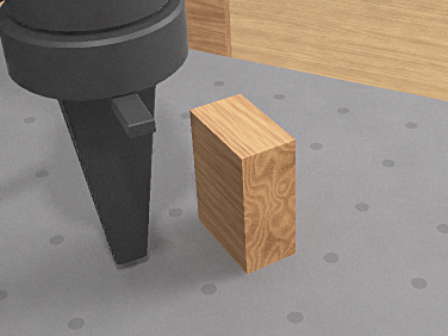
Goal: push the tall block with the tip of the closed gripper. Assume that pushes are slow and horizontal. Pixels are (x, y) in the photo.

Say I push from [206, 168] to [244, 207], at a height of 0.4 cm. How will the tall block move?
It slides, and turns clockwise by about 5° (seen from above).
